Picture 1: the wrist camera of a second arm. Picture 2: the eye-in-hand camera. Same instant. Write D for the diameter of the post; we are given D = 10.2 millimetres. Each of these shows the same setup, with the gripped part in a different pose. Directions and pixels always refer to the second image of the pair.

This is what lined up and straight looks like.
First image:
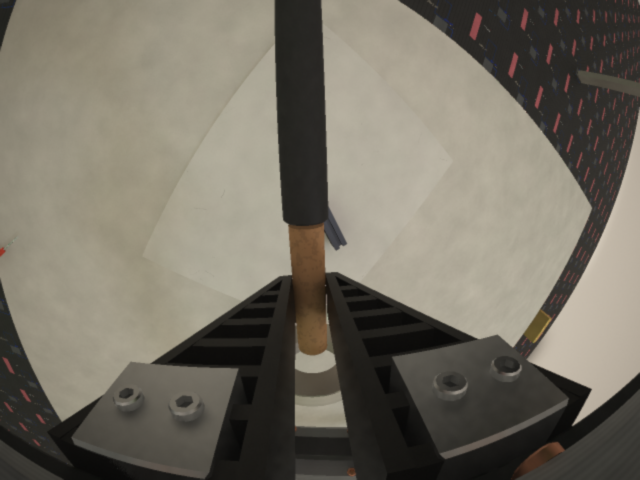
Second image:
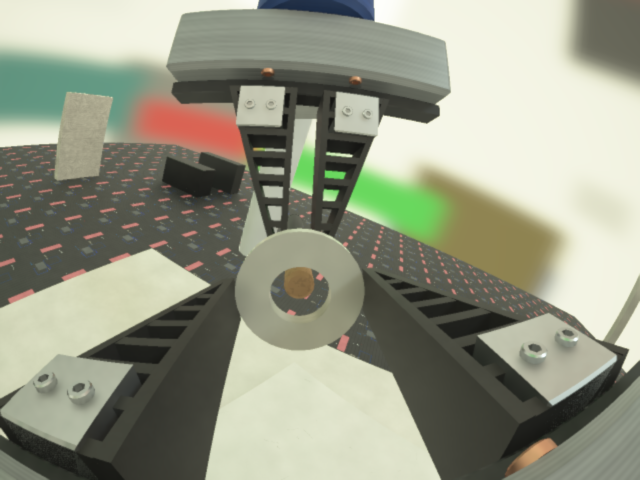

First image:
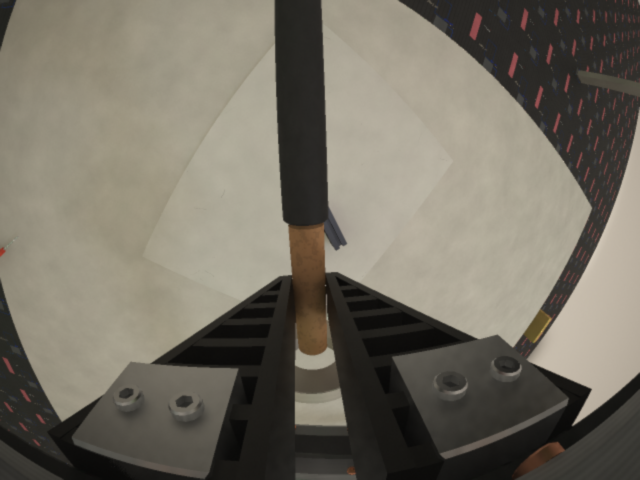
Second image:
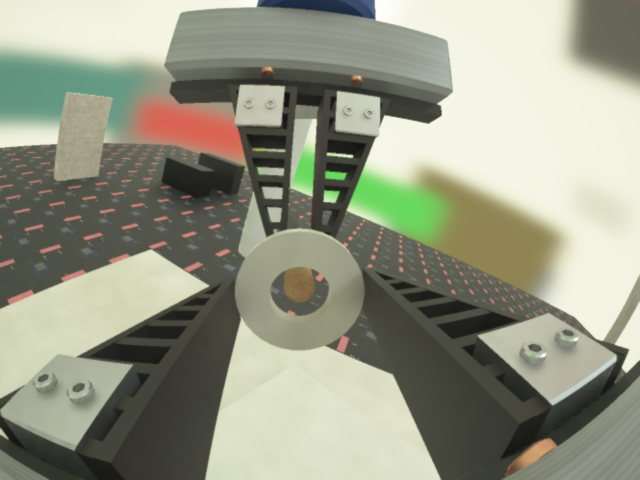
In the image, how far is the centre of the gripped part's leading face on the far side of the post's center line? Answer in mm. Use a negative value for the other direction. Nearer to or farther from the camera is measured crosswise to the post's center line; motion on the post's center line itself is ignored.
-0.3
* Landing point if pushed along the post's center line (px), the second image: (299, 288)

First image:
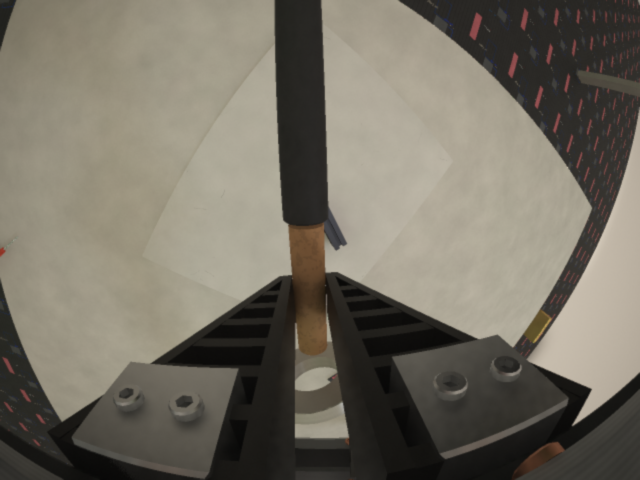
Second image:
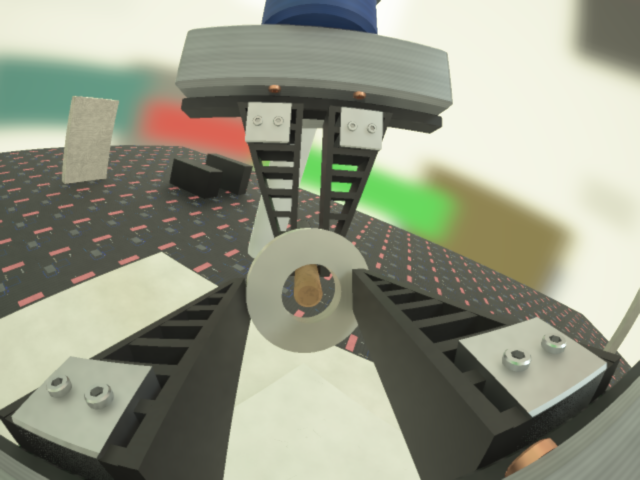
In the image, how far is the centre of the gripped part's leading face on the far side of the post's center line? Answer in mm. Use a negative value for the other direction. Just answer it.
-5.3
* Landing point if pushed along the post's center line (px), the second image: (306, 281)

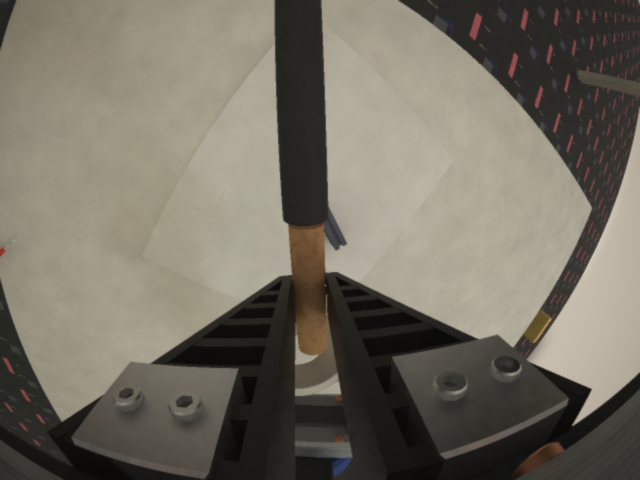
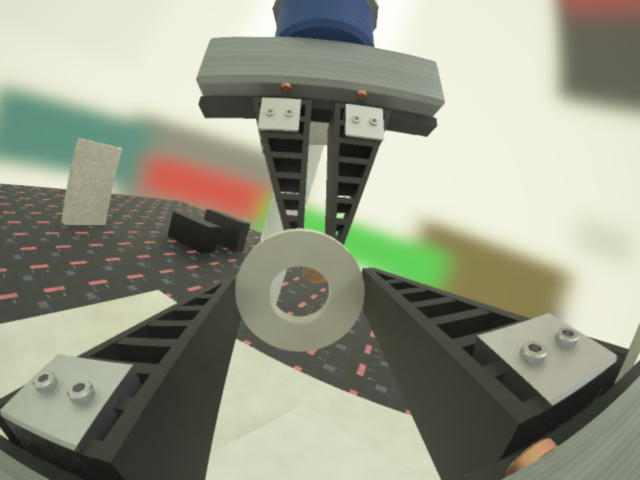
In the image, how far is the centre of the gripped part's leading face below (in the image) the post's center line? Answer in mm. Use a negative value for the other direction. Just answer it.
6.5
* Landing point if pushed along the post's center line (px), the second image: (299, 288)

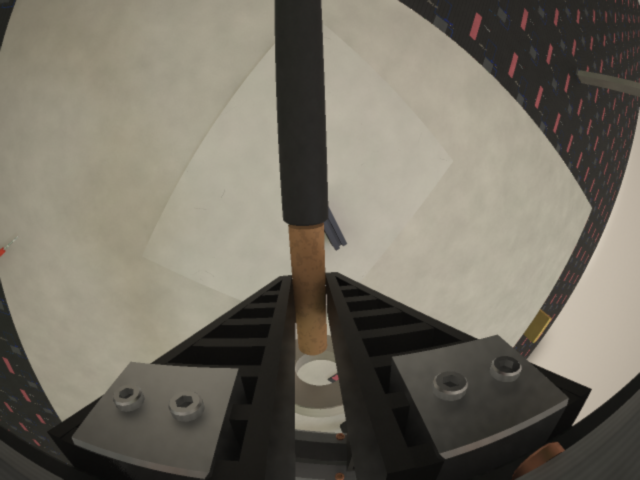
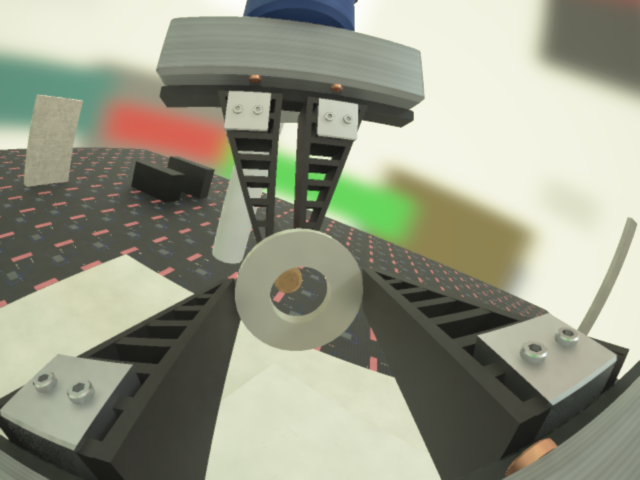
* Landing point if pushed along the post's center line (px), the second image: (294, 280)

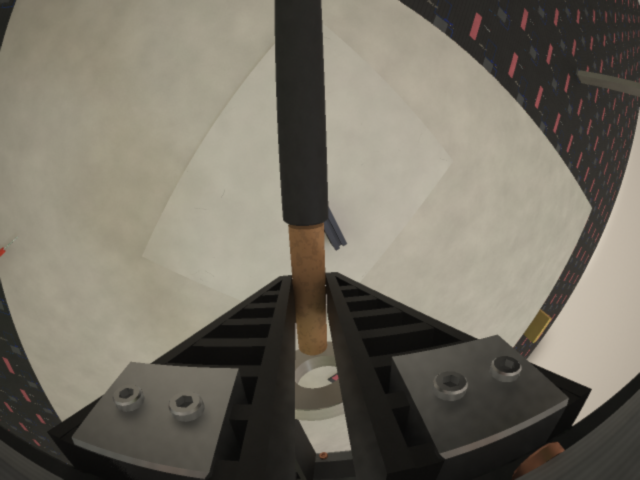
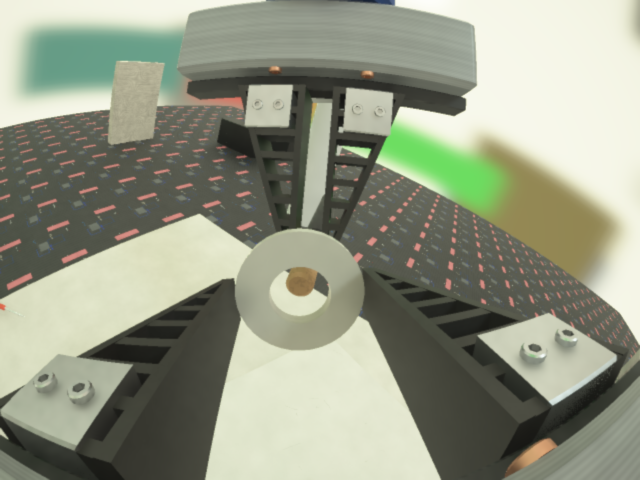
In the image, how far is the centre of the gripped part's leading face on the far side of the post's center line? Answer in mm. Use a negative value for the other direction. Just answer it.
-3.9
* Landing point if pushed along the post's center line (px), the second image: (303, 277)
